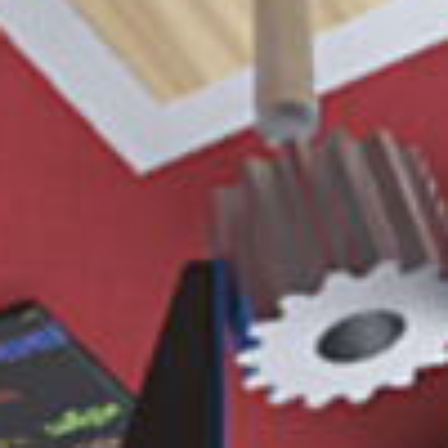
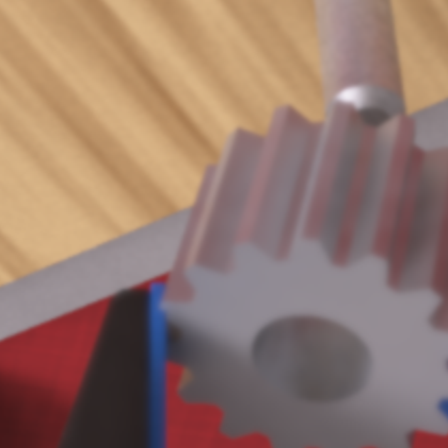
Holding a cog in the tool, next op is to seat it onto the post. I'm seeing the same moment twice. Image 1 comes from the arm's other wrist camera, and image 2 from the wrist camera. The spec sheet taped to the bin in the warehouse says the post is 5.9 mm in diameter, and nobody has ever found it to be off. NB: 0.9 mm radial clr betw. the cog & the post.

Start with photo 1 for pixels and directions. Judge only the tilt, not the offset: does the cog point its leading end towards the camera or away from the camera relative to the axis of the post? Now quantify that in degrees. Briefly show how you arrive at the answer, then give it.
If it were straight, the cog would be seen about 47° from end-on
It's seen about 54° from end-on
Its back end leans 54 - 47 = 7° away from the camera, so its leading end points towards the camera
Answer: 7° towards
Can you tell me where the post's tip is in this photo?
(286, 133)
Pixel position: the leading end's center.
(315, 206)
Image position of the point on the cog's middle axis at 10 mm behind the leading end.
(347, 299)
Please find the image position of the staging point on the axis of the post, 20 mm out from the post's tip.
(293, 302)
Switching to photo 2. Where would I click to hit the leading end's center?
(345, 217)
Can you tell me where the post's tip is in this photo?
(367, 125)
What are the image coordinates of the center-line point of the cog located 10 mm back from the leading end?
(321, 317)
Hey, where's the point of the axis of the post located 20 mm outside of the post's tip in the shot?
(391, 337)
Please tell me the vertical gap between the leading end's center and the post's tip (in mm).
9.3
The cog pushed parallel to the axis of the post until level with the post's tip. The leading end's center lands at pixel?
(336, 125)
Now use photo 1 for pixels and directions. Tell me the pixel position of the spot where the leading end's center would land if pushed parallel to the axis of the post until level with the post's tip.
(311, 133)
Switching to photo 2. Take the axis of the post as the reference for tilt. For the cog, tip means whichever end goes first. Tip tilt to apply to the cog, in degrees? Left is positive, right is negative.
+12°
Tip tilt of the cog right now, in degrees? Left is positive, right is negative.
-12°
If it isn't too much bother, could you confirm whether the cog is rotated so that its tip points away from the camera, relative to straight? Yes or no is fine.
Yes
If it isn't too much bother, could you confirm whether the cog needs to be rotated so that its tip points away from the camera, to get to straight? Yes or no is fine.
No
